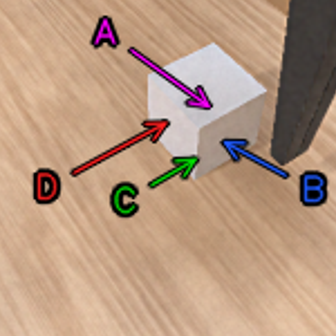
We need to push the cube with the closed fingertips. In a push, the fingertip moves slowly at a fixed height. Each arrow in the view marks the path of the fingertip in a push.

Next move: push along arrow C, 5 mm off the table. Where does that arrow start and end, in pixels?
From (151, 185) to (195, 159)

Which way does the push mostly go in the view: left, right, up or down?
right

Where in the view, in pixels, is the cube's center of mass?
(204, 111)

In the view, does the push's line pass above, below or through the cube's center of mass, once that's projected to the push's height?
Below it

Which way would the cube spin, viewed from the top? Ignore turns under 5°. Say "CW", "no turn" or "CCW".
CCW
